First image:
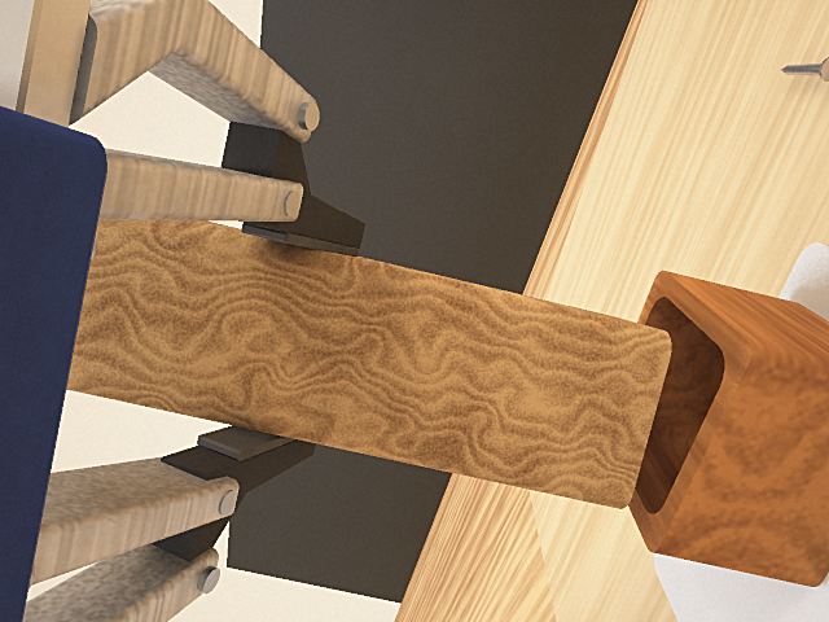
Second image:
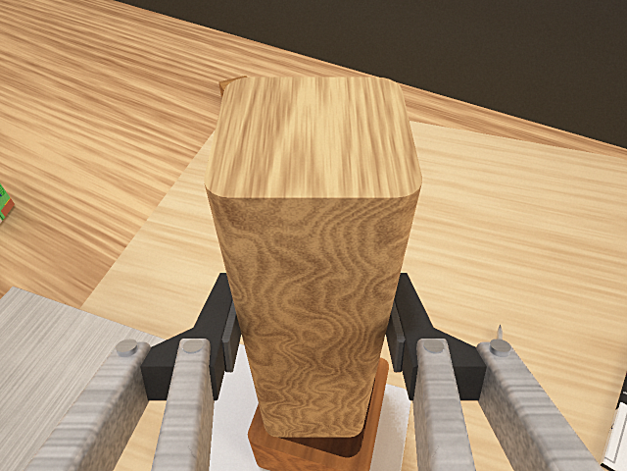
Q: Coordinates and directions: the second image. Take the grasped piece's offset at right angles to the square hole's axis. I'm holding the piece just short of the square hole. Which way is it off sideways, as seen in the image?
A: Left.

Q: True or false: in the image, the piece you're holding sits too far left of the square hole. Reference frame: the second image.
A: True

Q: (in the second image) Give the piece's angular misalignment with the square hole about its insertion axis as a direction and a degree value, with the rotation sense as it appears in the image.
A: anticlockwise 16.1 deg

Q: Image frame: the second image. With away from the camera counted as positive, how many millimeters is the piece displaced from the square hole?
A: 0.9 mm
